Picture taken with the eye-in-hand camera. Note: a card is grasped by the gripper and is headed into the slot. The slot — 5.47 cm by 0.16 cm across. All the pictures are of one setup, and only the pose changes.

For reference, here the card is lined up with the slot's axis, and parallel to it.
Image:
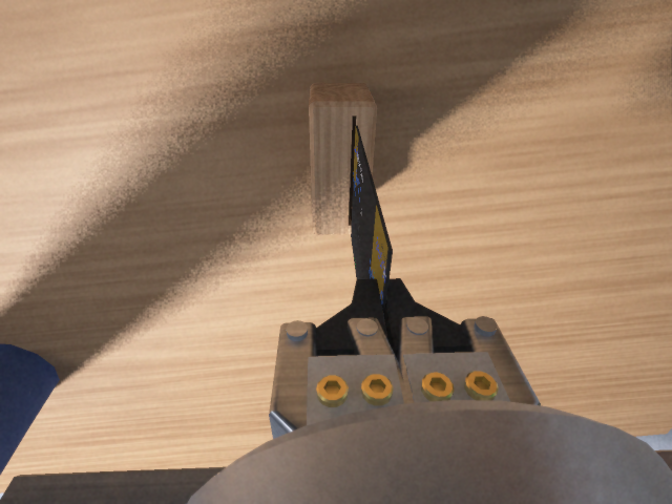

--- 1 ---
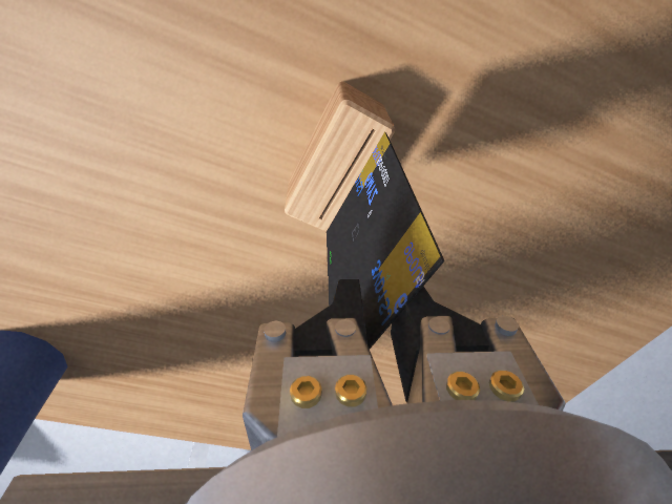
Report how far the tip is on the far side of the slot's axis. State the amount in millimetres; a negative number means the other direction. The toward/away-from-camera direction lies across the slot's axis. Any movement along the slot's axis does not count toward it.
-5.9

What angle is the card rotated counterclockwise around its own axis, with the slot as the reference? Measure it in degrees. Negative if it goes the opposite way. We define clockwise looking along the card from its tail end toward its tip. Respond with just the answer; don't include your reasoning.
+1.4

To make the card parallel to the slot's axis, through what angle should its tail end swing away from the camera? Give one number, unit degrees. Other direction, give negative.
+0.5

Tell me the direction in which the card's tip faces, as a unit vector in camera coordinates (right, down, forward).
[-0.04, -0.59, 0.80]

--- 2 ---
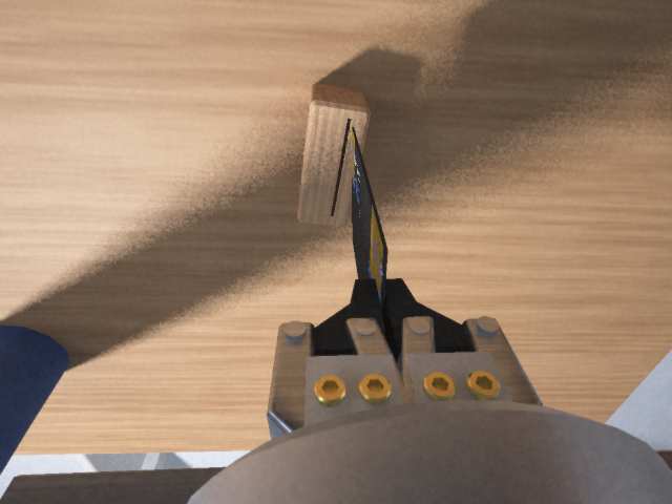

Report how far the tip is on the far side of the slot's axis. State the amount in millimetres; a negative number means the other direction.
-4.8

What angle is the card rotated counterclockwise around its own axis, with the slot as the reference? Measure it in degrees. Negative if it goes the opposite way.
+10.8

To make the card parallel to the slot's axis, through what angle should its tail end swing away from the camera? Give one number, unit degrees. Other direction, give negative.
+0.3

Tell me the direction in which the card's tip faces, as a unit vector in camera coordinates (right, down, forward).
[-0.05, -0.59, 0.81]

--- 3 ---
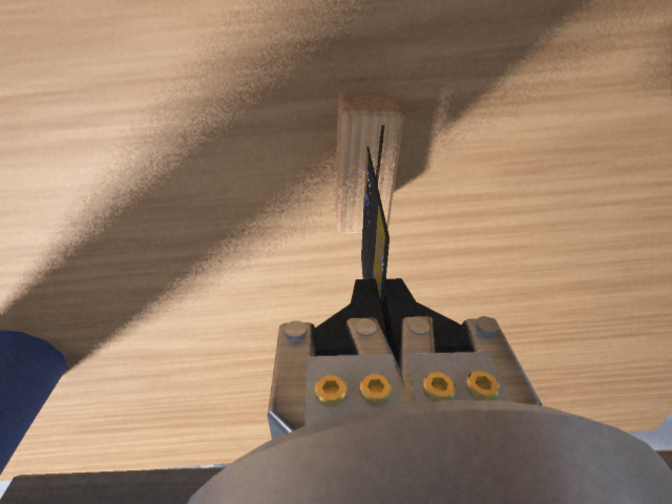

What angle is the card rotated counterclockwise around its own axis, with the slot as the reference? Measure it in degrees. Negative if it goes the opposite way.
+1.5

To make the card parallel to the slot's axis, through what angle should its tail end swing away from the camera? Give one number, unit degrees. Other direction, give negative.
+8.0

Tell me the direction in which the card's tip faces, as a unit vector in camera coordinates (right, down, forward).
[0.02, -0.49, 0.87]

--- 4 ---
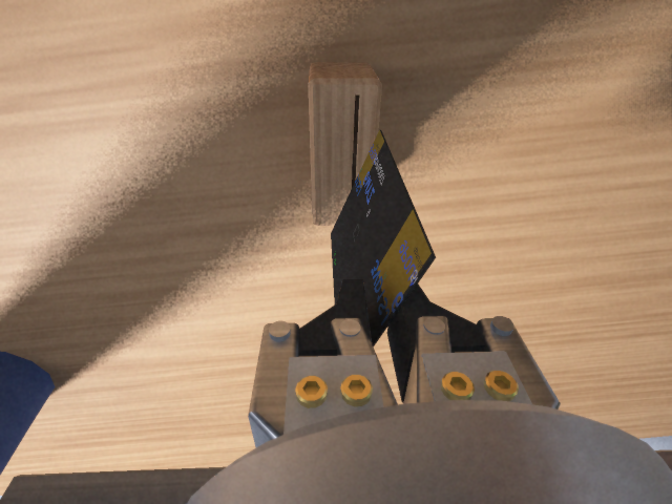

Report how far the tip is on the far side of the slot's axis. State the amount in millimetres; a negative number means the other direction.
+10.0

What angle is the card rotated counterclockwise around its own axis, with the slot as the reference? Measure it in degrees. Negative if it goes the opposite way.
-21.5

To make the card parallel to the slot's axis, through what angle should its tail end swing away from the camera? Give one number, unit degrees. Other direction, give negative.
0.0

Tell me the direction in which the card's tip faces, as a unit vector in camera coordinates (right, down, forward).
[-0.04, -0.59, 0.80]

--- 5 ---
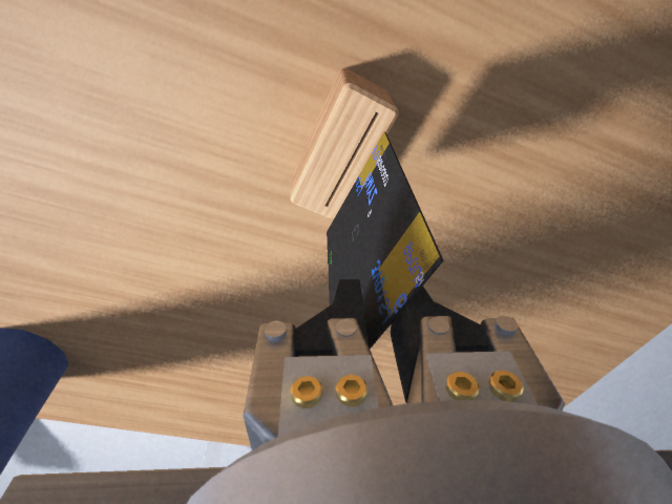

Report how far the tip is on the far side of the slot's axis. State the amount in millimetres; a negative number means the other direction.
-0.2

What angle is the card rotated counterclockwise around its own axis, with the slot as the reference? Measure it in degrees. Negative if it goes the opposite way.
0.0

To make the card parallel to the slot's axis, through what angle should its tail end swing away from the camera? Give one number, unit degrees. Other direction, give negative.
-0.1

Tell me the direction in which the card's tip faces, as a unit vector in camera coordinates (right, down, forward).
[-0.04, -0.59, 0.80]

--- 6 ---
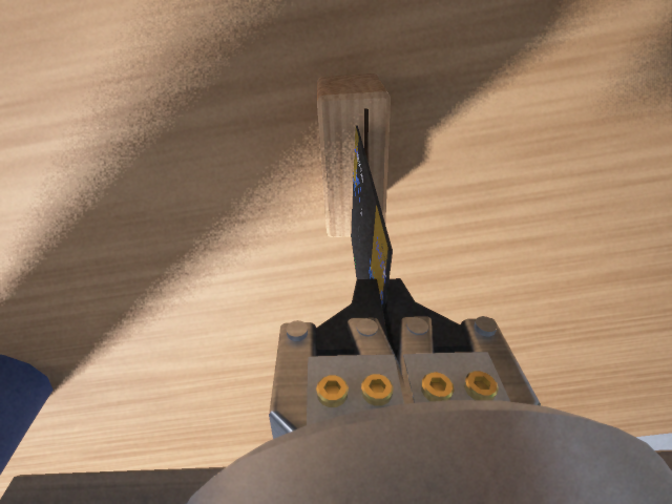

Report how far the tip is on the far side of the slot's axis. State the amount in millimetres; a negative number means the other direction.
+4.3

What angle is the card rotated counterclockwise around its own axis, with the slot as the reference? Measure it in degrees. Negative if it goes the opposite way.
-3.3

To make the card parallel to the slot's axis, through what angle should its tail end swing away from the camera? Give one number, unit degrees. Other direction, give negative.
0.0

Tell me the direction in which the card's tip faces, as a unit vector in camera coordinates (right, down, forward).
[-0.04, -0.59, 0.80]

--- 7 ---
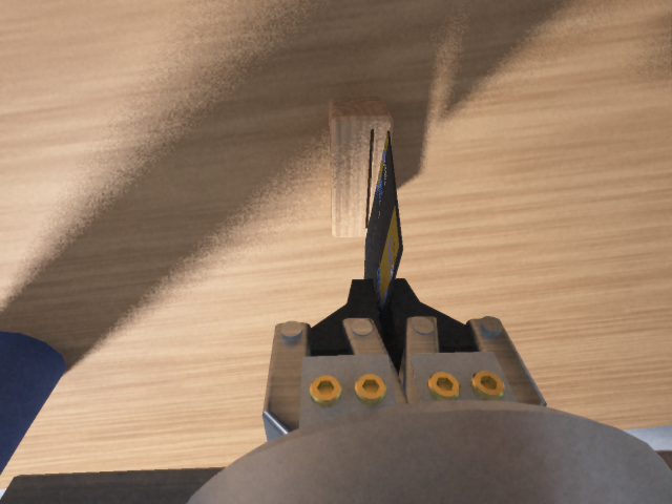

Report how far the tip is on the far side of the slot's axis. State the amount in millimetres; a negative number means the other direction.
-7.2

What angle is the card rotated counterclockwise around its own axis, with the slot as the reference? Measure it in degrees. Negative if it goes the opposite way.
-7.0

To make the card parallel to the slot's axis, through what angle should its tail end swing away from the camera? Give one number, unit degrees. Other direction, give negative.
+3.6

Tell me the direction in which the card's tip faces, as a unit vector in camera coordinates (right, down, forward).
[0.08, -0.57, 0.82]
